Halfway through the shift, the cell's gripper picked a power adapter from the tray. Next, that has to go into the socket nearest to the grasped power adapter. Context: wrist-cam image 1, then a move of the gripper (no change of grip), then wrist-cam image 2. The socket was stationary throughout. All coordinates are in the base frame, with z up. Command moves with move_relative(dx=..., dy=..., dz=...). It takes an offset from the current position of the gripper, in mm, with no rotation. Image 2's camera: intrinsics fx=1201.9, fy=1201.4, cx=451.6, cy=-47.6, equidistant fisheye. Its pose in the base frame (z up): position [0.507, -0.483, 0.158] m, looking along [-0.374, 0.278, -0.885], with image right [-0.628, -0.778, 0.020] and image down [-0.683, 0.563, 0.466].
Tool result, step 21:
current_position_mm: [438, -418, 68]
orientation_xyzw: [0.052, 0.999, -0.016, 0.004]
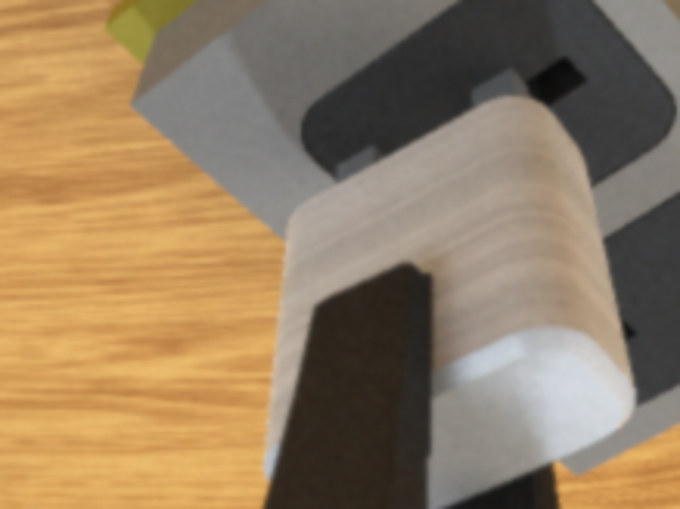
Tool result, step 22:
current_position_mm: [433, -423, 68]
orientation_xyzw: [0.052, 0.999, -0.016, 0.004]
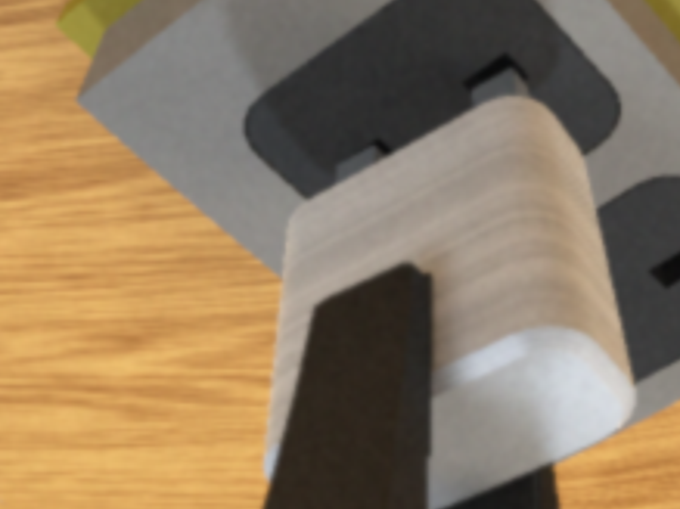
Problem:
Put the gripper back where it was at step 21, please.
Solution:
move_relative(dx=5, dy=5, dz=0)
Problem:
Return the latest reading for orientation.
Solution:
[0.052, 0.999, -0.016, 0.004]
